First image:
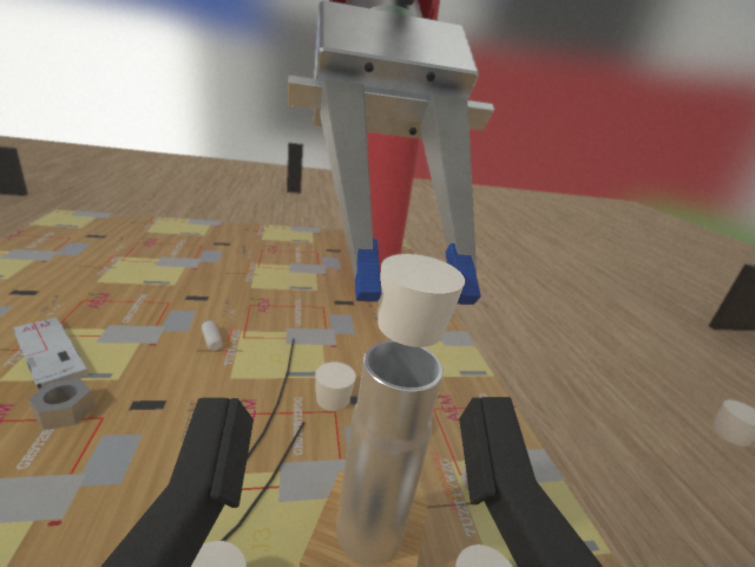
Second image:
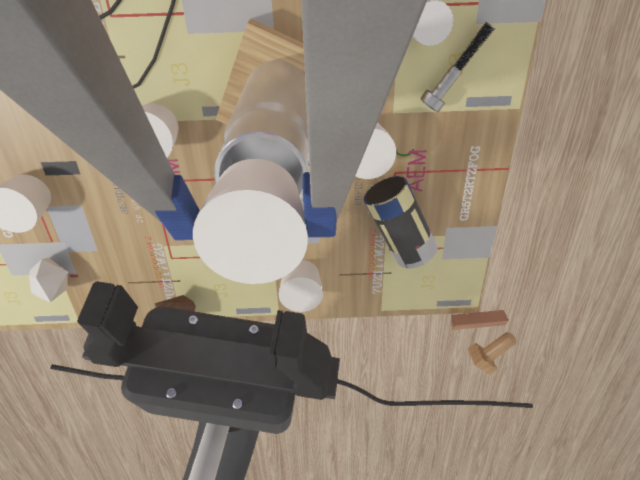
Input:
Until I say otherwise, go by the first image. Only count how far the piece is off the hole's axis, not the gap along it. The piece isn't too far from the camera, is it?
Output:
Yes, it is.
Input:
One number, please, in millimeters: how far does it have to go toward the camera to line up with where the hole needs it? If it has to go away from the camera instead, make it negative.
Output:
+1.5 mm
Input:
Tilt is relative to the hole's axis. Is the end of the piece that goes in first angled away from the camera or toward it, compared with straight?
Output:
away
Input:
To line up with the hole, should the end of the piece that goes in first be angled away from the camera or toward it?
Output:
toward
